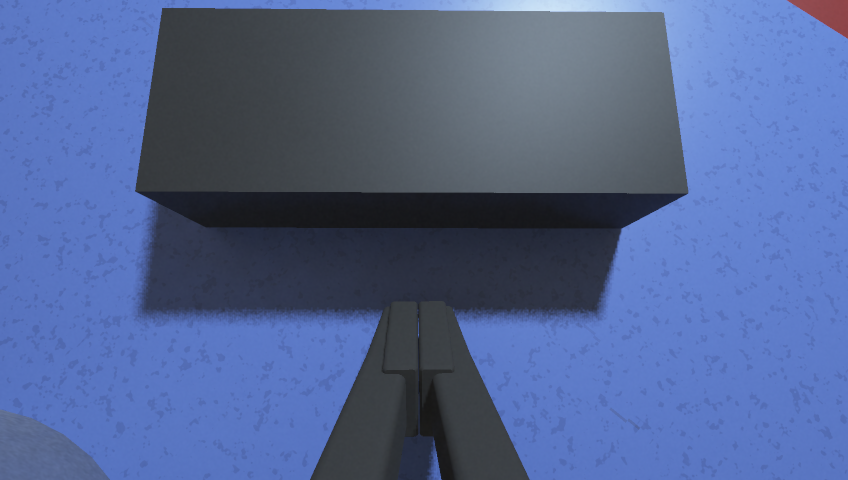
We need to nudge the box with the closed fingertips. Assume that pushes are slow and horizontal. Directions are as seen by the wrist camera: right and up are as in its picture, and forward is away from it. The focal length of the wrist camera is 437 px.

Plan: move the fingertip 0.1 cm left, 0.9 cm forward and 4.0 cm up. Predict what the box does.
It slides along with almost no turn.
